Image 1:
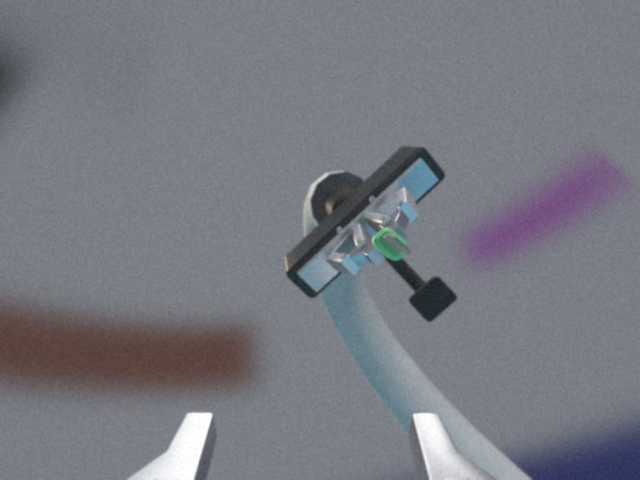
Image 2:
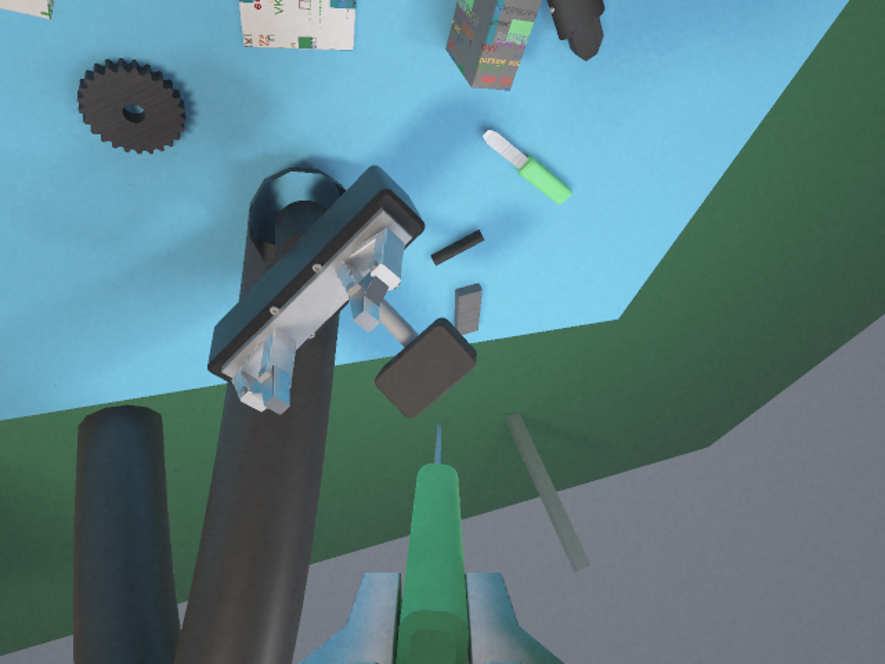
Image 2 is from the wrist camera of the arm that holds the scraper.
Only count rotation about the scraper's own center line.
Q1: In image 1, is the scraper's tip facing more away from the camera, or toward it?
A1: toward

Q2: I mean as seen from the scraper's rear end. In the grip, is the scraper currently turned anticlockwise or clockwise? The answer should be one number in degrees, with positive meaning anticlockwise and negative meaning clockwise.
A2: -4

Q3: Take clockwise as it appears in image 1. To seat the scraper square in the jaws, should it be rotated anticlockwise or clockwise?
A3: clockwise
